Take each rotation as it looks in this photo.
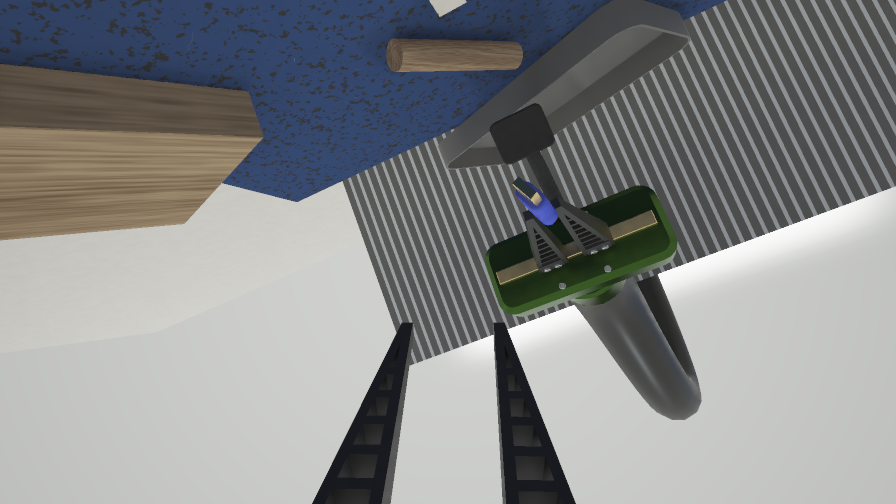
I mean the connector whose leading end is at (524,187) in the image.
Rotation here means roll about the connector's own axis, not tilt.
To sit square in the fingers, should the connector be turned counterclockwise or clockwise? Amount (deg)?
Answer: 26° clockwise
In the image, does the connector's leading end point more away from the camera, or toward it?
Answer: toward
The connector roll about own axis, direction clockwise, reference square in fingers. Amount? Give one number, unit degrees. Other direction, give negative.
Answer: -26
